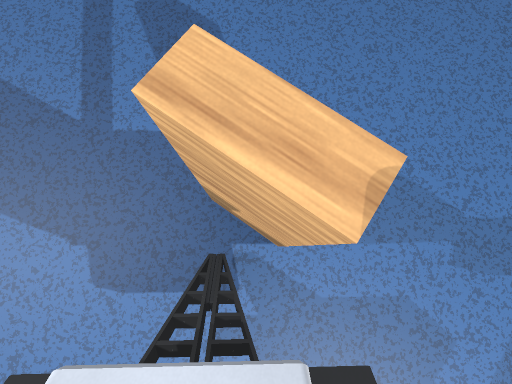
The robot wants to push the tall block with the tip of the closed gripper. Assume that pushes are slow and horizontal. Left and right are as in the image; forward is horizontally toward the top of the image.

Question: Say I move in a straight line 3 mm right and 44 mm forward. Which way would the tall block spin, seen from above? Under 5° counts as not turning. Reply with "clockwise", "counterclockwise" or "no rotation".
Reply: clockwise
